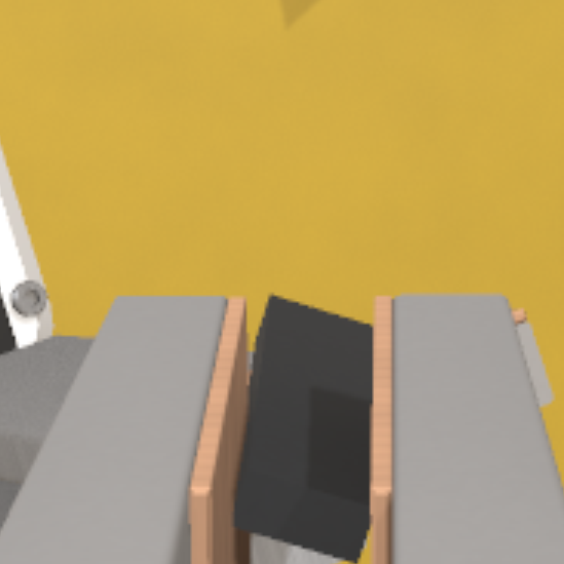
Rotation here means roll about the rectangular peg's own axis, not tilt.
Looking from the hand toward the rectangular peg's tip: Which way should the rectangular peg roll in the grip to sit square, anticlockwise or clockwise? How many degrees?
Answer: Anticlockwise, 18°
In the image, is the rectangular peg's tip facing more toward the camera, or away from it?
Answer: Away
